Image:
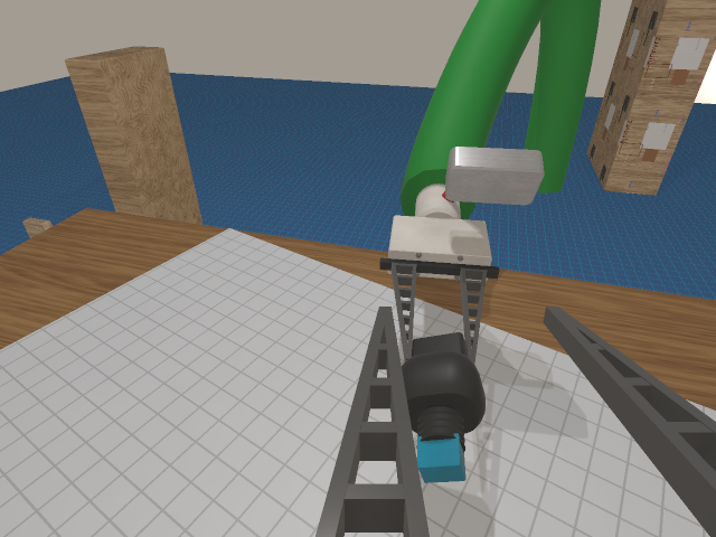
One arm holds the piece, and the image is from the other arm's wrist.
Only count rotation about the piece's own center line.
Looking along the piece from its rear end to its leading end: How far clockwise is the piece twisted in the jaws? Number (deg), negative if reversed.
+19
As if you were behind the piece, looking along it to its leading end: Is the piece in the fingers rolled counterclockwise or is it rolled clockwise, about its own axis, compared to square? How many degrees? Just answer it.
19 degrees clockwise
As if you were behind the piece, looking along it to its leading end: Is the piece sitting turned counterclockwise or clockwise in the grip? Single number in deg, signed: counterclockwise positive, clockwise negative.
-19
